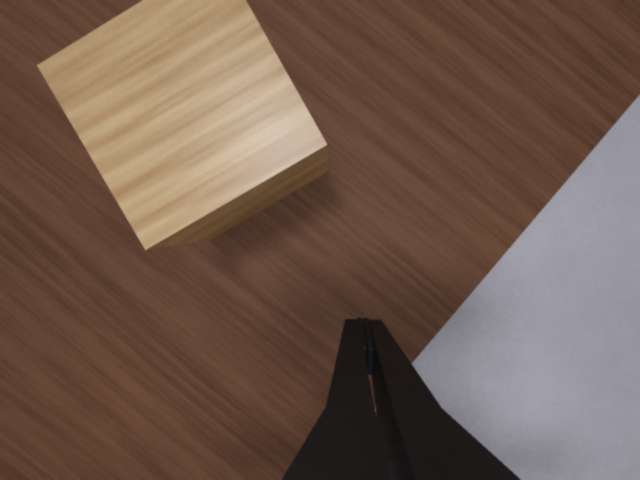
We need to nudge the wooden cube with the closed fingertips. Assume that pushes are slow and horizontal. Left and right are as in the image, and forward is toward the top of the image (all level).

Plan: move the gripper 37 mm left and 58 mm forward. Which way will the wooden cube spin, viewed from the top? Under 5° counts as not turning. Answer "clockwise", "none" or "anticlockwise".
anticlockwise

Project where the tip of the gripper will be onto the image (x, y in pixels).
(233, 129)

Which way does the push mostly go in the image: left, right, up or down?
up

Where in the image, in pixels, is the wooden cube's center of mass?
(213, 130)

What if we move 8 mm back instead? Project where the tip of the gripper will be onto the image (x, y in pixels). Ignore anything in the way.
(363, 358)

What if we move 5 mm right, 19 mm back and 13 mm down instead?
(374, 376)

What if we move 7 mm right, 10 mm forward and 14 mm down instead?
(379, 286)

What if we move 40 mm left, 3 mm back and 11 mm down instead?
(233, 329)
